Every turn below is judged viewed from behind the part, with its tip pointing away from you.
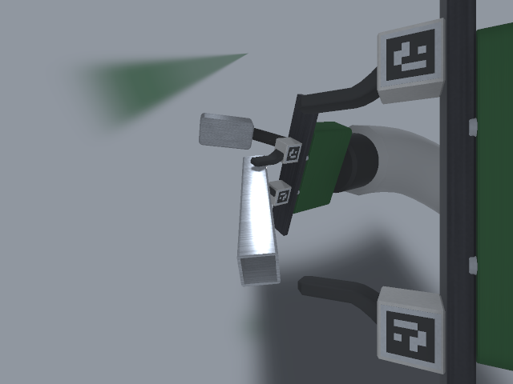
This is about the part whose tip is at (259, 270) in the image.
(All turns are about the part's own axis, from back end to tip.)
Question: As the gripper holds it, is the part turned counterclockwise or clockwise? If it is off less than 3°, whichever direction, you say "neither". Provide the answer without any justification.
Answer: clockwise

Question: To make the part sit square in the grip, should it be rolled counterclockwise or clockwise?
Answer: counterclockwise
